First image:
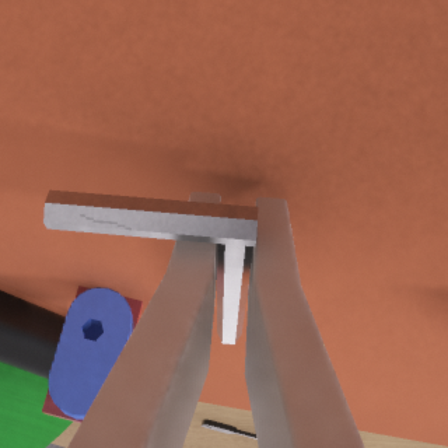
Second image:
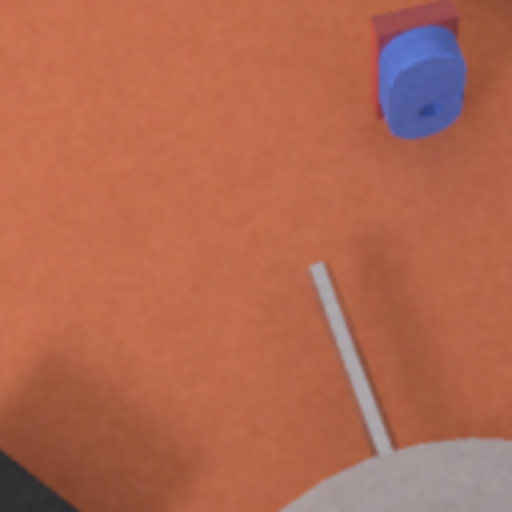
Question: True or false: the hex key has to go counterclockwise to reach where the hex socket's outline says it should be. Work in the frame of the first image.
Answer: False.
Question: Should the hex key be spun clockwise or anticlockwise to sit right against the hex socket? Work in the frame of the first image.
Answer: clockwise
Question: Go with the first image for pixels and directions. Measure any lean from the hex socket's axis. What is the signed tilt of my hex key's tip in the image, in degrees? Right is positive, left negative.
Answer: 3°
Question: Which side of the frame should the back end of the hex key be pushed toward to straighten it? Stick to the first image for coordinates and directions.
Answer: Right
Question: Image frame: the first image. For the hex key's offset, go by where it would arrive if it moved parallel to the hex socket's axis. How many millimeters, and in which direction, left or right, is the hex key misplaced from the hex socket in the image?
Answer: 36.3 mm, right
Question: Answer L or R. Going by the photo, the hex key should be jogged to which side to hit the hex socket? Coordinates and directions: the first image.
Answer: L
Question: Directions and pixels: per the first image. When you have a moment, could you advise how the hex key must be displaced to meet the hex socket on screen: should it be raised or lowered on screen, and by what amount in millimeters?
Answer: Raised, 7.0 mm
